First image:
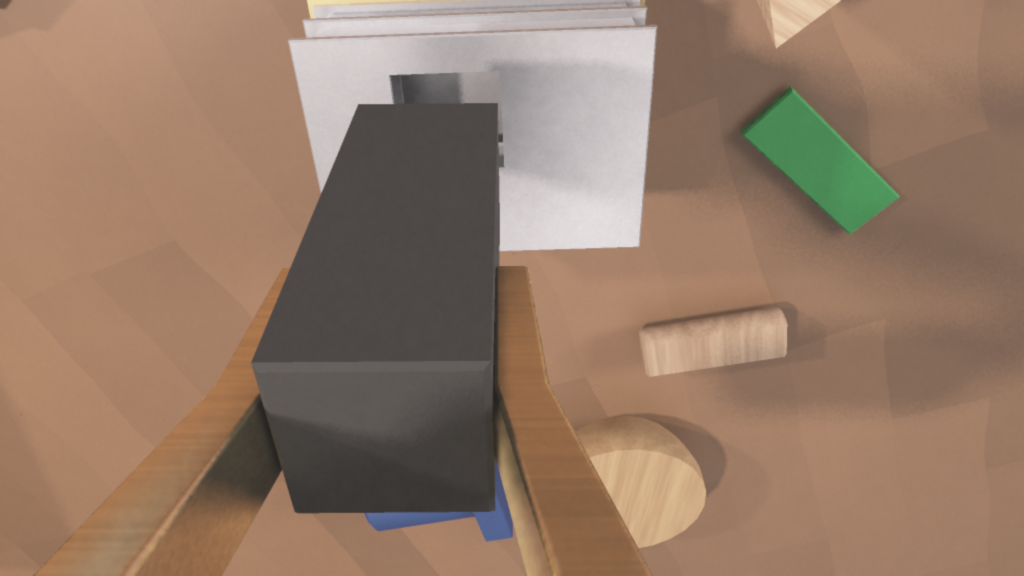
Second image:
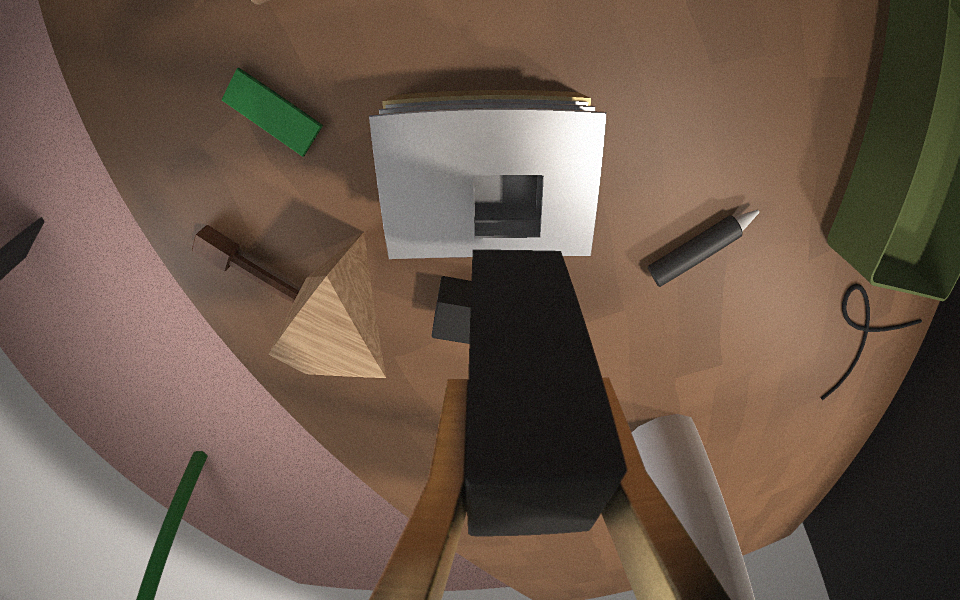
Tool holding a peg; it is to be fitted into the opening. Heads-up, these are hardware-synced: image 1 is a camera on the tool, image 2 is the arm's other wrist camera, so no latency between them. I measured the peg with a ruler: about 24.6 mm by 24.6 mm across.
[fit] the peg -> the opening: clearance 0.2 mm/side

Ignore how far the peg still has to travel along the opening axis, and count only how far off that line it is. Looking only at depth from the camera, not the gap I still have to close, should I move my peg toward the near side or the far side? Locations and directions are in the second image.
Toward the near side.

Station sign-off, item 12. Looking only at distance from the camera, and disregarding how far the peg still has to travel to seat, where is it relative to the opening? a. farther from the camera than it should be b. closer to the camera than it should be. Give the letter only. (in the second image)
a

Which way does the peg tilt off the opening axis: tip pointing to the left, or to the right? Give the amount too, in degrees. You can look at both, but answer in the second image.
0°
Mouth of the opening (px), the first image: [449, 125]
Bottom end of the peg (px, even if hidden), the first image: [433, 164]
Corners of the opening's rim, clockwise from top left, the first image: [388, 75], [499, 71], [504, 171], [402, 174]
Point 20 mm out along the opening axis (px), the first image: [443, 164]
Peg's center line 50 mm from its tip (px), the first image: [402, 338]
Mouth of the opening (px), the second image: [508, 207]
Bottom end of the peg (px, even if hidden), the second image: [514, 285]
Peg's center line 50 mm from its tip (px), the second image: [530, 426]
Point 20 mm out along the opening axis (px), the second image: [511, 231]
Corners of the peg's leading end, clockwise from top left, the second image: [475, 250], [557, 251], [548, 316], [475, 316]
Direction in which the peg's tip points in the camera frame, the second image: [0.00, -0.59, 0.81]
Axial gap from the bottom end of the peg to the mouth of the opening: 37.8 mm
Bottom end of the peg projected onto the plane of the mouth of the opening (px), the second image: [507, 229]
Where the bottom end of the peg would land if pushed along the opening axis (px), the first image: [446, 88]

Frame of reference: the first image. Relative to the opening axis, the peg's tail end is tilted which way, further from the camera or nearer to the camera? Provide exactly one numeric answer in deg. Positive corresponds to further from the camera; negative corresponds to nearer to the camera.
0

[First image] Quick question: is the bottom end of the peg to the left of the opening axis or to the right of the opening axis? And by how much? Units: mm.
Left, 1.9 mm

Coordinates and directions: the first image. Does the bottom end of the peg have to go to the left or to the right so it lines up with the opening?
Right

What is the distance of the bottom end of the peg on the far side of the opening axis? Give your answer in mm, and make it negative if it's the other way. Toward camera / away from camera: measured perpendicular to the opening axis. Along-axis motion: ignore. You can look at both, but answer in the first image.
-8.7

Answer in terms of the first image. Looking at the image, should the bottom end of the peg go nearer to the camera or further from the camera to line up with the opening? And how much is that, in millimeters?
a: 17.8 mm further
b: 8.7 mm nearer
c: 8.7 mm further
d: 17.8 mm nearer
c
